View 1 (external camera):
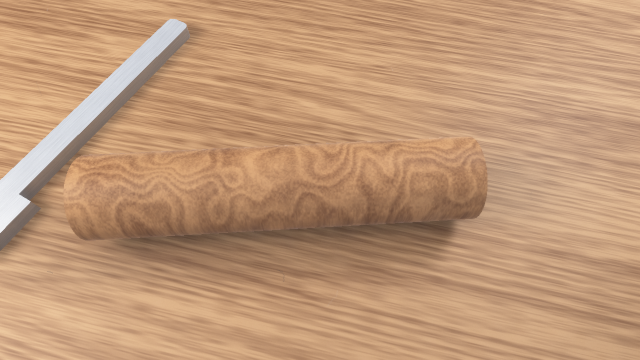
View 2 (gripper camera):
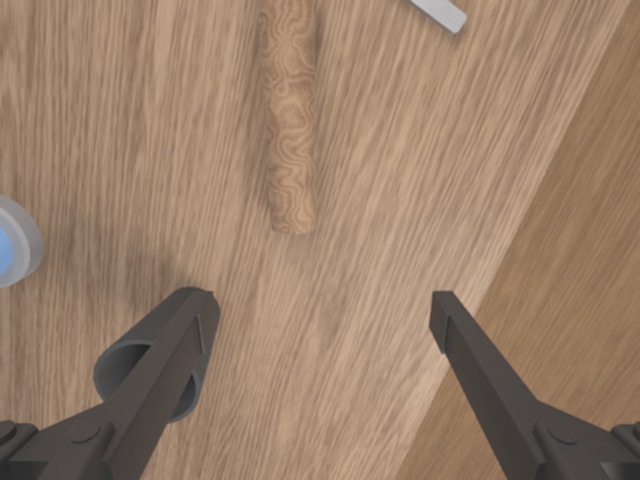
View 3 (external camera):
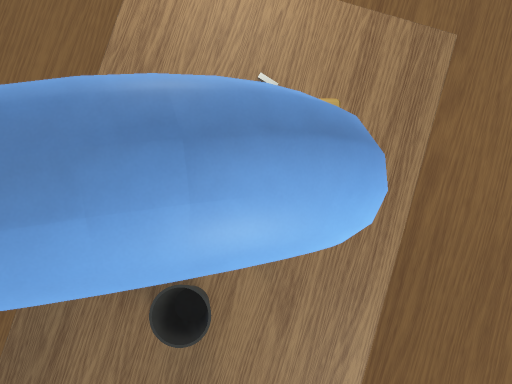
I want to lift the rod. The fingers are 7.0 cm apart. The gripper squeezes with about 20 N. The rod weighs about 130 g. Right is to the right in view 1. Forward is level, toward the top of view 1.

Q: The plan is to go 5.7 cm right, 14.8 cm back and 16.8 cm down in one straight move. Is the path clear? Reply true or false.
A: true
